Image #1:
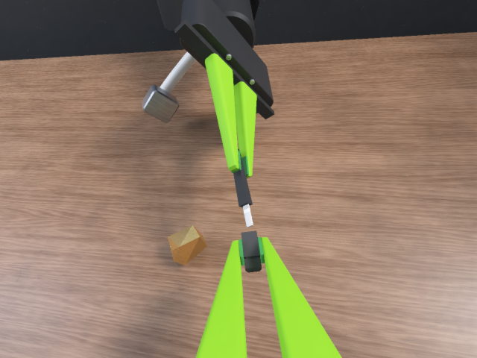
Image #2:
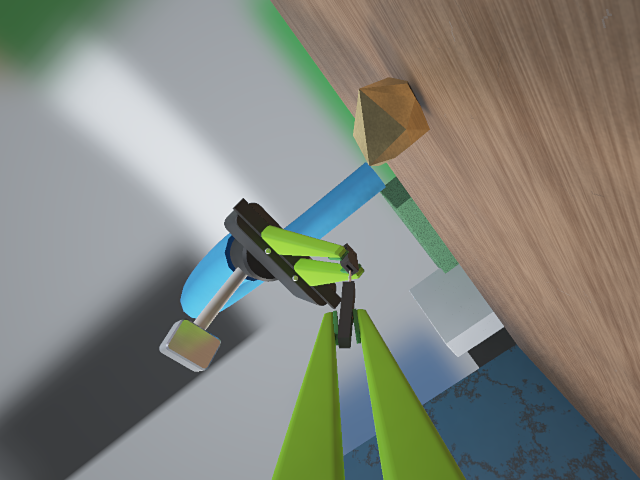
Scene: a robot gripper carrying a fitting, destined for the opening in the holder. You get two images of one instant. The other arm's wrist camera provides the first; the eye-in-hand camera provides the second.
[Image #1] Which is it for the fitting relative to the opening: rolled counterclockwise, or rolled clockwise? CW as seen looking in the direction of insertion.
clockwise
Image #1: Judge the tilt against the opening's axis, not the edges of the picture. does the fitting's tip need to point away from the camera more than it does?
no
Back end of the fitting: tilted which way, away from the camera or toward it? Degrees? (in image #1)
Toward the camera, 3°
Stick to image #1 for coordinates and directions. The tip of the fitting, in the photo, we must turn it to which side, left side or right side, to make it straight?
left
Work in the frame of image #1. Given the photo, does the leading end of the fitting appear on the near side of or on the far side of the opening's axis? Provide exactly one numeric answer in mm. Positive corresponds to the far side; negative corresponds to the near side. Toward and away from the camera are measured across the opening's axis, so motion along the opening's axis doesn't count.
-0.7
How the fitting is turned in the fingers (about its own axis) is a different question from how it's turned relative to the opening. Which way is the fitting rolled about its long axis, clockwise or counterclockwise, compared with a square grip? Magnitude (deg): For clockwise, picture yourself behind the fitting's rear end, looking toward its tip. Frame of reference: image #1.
Can't tell exactly from this view: probably between 18 deg clockwise and 11 deg counterclockwise. I'd look again from closer, or from another side.
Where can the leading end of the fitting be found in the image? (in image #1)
[250, 226]
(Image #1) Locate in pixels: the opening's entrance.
[248, 232]
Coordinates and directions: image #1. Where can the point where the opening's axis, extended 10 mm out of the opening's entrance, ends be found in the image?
[247, 218]
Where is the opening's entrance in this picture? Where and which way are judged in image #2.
[349, 268]
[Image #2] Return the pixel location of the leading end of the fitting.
[350, 274]
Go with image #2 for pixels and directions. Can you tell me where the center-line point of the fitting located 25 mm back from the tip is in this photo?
[348, 297]
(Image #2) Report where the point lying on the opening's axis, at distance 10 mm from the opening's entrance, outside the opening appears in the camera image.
[350, 277]
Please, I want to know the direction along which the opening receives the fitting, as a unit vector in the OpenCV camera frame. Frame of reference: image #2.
[0.06, -0.42, 0.91]
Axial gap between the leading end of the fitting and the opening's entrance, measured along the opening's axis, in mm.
4.2 mm
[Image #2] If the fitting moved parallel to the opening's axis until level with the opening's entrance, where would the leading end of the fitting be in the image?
[350, 270]
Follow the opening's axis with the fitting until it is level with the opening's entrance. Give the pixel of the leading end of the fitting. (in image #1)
[250, 232]
